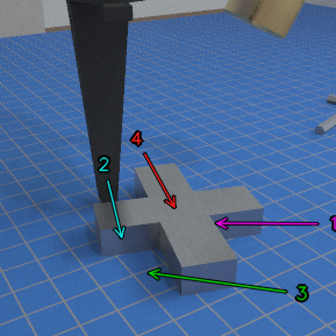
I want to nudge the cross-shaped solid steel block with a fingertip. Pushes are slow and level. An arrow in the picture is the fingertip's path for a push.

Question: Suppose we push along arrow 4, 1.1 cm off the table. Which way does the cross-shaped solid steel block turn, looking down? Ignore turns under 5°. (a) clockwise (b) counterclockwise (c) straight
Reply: c
